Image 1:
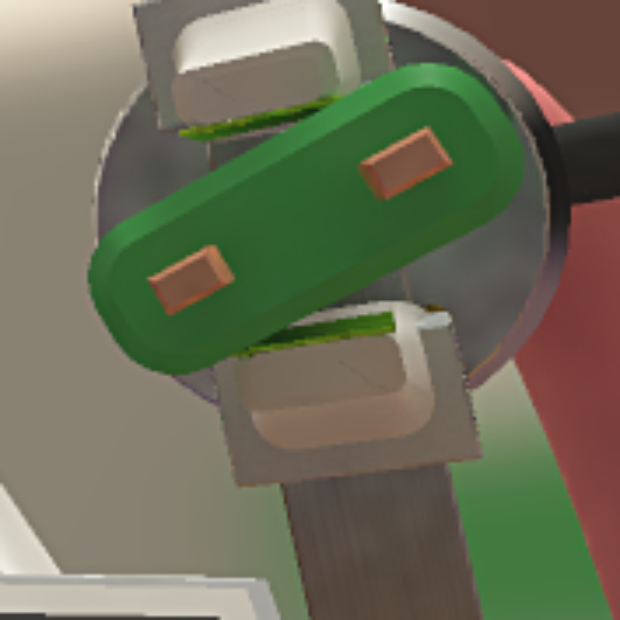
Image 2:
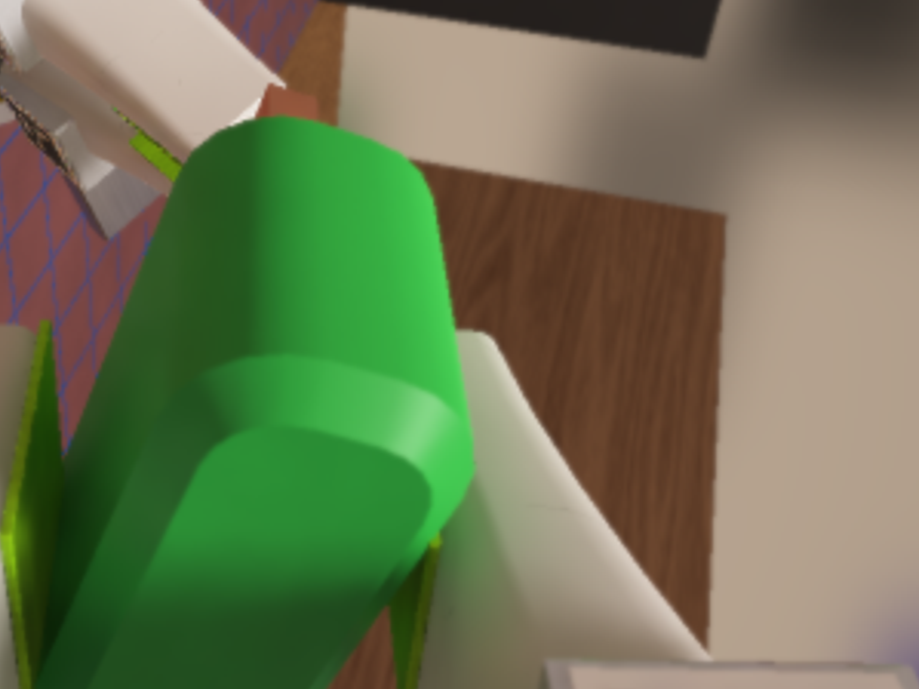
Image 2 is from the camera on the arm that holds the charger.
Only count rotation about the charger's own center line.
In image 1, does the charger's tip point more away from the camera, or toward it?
toward
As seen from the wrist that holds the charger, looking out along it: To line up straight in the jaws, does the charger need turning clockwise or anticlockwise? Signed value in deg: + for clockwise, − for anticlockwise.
-19
